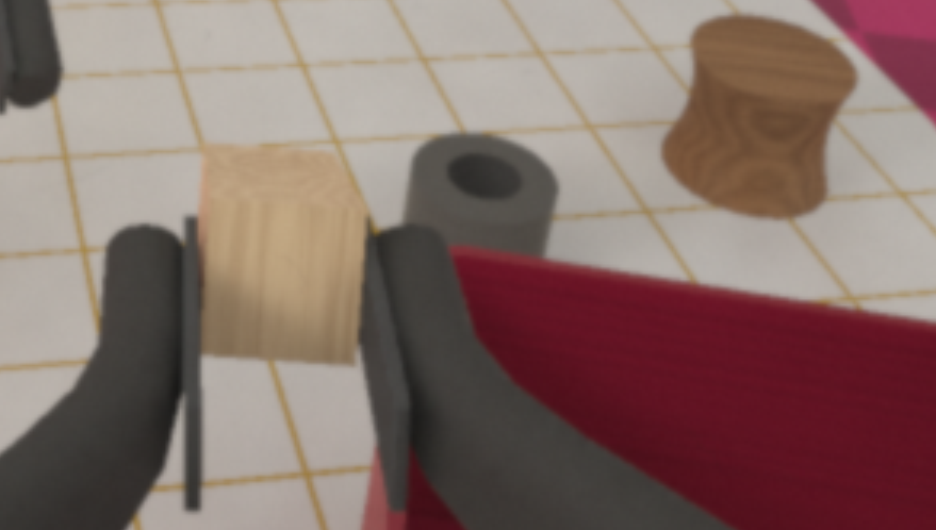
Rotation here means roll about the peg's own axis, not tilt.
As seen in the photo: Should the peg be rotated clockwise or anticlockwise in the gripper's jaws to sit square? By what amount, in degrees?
Anticlockwise, 4.1°

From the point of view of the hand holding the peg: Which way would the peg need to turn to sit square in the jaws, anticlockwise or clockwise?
Anticlockwise

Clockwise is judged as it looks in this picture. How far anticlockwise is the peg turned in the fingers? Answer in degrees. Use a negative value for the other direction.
-4.1

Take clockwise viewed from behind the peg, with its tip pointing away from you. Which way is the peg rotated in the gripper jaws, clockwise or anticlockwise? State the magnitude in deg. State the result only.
Clockwise, 4.1°
